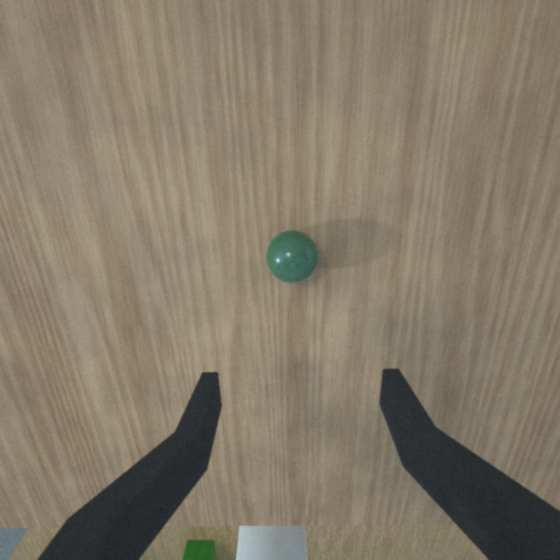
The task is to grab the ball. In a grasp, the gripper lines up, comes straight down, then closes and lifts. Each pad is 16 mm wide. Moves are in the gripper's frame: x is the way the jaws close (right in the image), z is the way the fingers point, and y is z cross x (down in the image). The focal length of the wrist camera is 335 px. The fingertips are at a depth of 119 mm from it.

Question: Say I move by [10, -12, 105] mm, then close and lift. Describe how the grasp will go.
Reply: It's held firmly, and lifts cleanly.
